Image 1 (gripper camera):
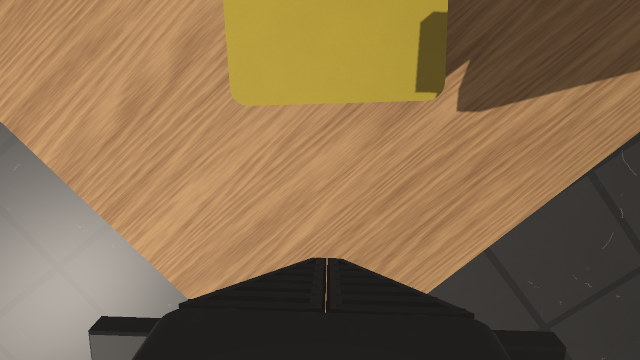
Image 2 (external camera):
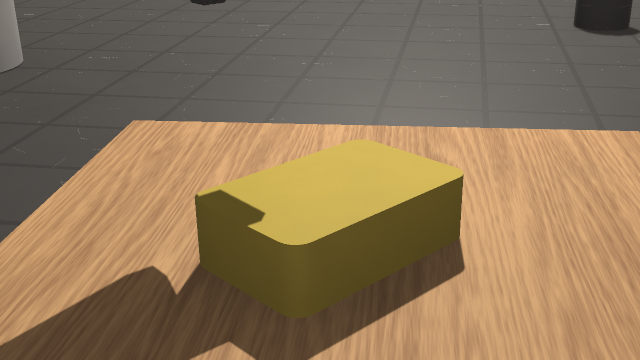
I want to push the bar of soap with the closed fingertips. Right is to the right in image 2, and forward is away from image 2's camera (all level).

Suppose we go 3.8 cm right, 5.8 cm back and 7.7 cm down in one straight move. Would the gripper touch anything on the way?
Yes.
